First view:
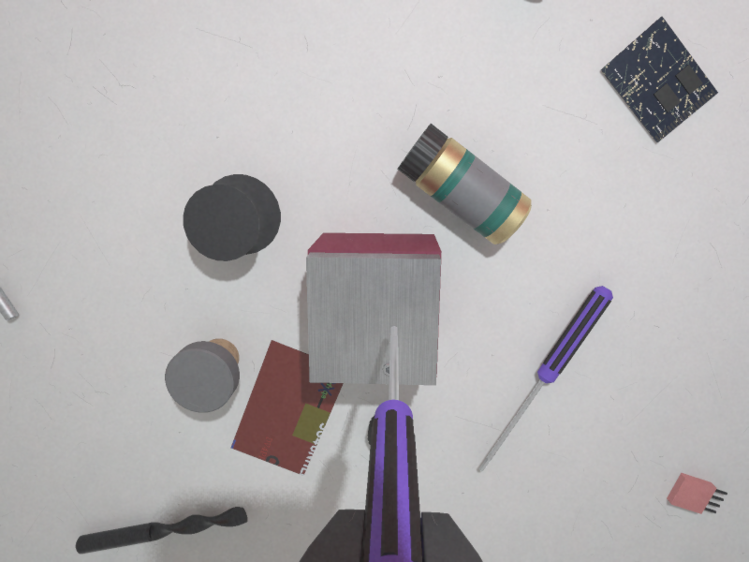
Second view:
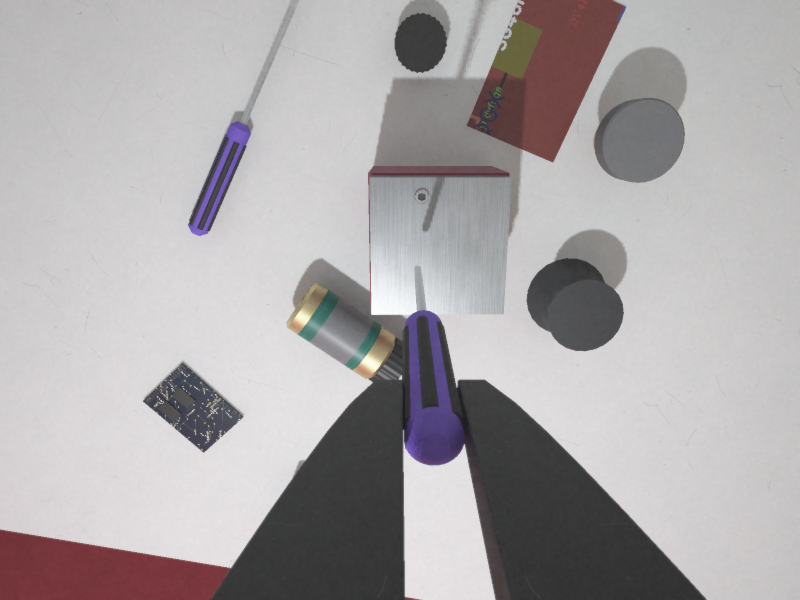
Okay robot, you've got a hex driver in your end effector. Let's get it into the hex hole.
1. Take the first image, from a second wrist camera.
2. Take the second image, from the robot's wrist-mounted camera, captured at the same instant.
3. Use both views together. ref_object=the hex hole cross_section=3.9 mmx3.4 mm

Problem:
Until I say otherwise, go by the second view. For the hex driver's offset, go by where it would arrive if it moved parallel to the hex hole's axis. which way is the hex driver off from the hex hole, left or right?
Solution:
left

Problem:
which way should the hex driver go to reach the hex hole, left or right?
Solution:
right

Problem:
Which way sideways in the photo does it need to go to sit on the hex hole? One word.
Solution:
right

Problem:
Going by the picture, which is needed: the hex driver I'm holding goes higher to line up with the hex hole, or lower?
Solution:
higher

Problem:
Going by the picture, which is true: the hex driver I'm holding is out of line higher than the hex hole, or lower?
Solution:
lower
